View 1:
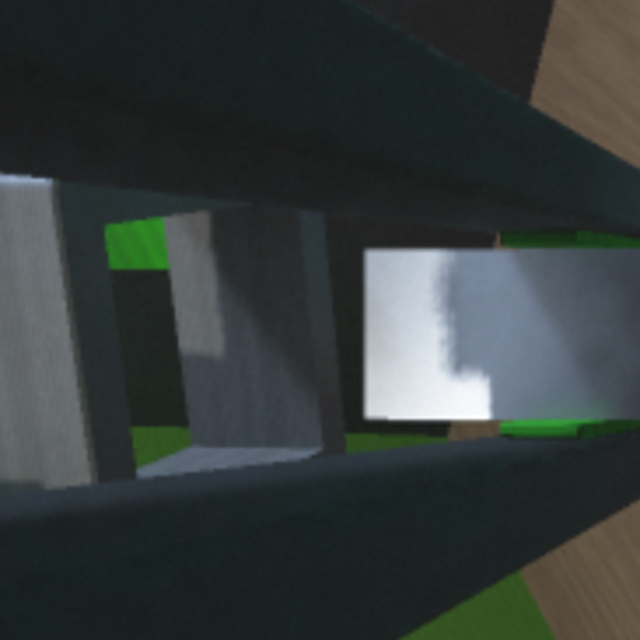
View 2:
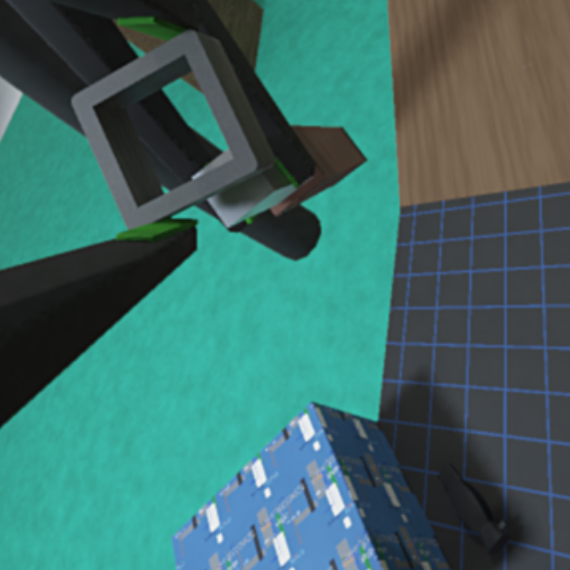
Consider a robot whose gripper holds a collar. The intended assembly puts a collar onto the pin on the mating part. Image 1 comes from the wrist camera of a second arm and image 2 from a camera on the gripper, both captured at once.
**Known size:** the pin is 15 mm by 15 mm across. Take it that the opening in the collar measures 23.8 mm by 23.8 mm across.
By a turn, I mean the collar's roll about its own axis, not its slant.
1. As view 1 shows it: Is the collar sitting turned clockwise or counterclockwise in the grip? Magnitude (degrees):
26.7 degrees clockwise

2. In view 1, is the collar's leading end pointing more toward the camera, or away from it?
toward

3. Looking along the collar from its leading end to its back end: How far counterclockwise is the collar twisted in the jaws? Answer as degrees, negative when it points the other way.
-26.7
